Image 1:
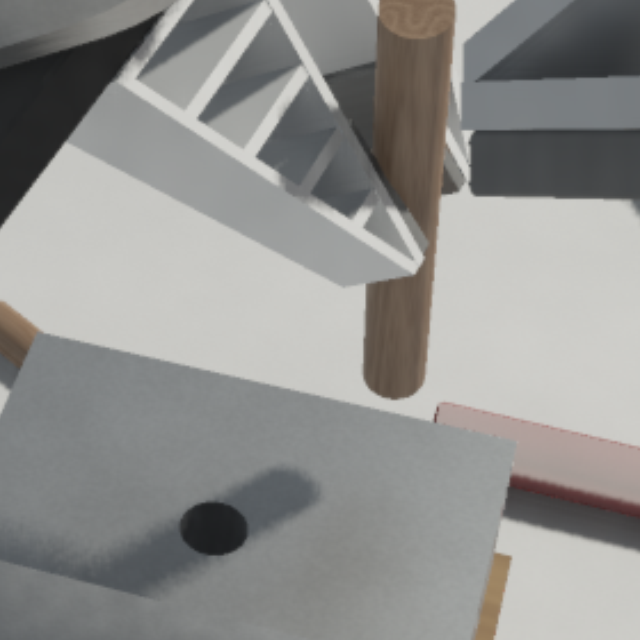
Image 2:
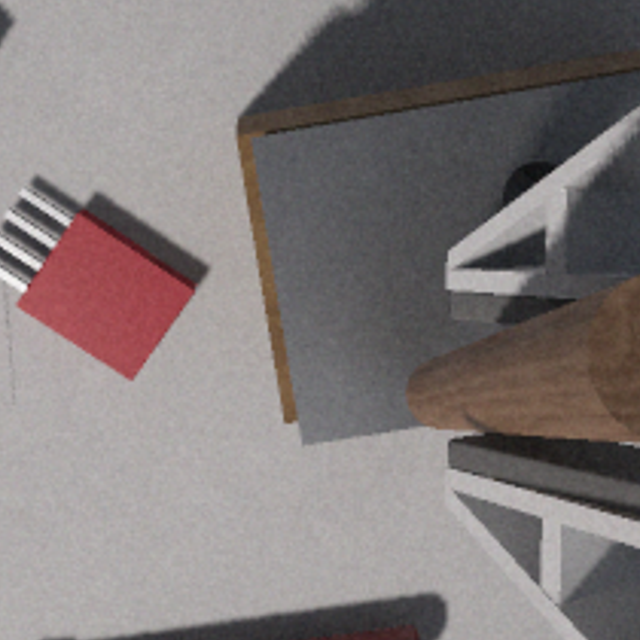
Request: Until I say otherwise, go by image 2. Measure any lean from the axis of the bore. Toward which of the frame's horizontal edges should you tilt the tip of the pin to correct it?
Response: Toward the top edge
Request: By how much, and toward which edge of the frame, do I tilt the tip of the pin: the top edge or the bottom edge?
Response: 12° toward the top edge
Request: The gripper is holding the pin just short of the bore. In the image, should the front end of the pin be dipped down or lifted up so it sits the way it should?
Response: up
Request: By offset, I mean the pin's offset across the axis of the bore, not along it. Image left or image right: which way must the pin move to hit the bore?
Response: Image right
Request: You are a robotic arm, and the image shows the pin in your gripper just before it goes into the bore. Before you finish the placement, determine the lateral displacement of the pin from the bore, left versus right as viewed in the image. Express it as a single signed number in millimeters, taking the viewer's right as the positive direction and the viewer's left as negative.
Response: -14.3 mm
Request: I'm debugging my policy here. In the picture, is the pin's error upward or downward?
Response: Downward
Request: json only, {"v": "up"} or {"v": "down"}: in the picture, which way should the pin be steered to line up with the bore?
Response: {"v": "up"}
